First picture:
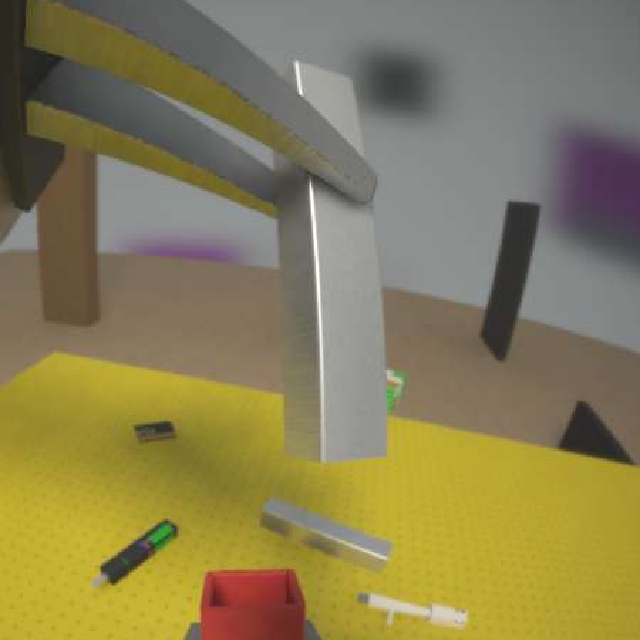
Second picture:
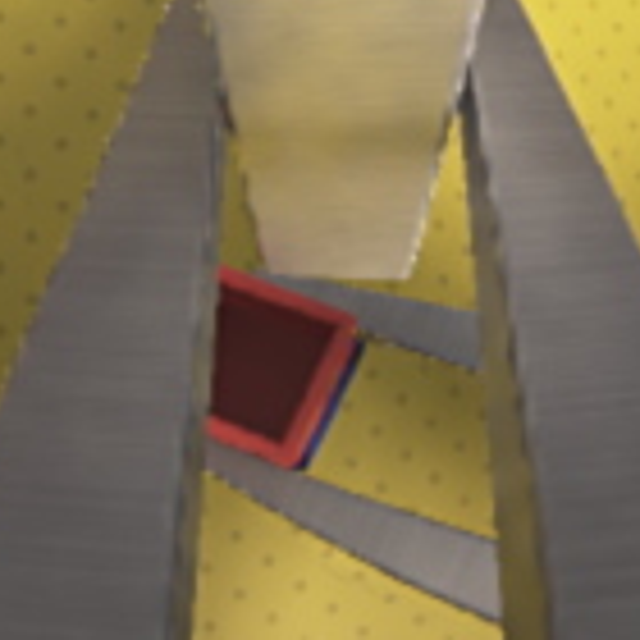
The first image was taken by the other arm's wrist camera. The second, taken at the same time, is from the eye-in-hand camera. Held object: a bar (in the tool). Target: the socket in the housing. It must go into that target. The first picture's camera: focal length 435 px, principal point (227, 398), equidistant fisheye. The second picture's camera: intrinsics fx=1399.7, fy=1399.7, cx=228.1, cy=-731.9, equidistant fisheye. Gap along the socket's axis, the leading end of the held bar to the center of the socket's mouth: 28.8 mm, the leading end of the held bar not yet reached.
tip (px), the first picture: (334, 455)
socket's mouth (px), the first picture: (251, 587)
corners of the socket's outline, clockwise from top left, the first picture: (214, 574), (286, 572), (295, 603), (210, 605)
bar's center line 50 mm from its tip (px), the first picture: (323, 205)
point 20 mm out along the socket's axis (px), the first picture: (250, 497)
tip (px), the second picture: (340, 210)
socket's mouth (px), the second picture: (244, 359)
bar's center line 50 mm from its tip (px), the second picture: (343, 56)
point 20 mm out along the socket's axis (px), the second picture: (233, 337)
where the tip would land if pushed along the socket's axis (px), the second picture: (338, 261)
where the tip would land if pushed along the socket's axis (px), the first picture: (331, 593)
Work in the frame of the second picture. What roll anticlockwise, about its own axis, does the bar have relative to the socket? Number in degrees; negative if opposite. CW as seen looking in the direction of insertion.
19.2
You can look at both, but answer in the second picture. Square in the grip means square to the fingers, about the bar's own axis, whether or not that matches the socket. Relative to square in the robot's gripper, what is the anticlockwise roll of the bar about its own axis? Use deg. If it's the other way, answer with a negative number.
-3.6
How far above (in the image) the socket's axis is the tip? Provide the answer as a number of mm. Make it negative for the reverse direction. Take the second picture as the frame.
12.4
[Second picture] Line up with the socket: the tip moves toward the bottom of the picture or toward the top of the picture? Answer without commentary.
down
